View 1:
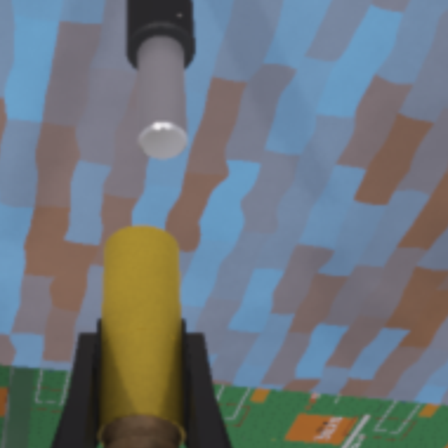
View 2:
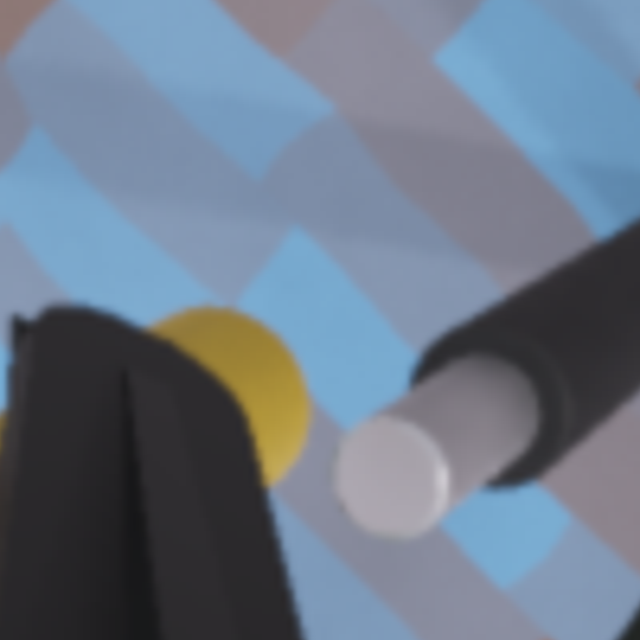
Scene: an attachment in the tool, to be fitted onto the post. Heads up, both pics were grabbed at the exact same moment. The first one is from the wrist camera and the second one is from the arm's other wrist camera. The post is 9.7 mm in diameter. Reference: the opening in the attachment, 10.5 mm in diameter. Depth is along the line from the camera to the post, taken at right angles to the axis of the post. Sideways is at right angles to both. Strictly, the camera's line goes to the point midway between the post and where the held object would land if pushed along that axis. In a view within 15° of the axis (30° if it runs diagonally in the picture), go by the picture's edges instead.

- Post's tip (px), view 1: (163, 143)
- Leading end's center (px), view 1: (141, 249)
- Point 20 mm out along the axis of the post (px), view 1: (165, 221)
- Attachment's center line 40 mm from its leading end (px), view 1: (141, 436)
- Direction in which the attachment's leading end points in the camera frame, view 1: [0.00, -0.72, 0.70]
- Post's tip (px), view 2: (386, 480)
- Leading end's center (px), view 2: (217, 401)
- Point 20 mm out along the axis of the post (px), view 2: (296, 545)
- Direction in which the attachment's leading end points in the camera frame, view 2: [0.39, -0.10, 0.91]
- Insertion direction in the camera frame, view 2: [0.43, -0.08, 0.90]
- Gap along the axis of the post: 17.7 mm
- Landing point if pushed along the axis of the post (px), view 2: (301, 356)
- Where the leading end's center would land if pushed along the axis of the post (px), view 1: (141, 181)
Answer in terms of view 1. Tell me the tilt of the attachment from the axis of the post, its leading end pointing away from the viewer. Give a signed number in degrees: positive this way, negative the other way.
2.8
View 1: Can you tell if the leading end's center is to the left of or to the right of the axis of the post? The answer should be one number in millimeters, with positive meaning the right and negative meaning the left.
-4.4
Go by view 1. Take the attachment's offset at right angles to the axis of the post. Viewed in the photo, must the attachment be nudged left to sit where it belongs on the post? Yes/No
No
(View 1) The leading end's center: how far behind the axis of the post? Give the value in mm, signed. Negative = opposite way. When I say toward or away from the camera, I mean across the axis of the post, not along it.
10.7
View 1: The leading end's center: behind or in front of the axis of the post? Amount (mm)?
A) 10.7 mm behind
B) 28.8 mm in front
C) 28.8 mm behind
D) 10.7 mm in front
A
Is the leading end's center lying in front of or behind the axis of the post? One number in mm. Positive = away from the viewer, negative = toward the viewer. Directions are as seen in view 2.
0.5
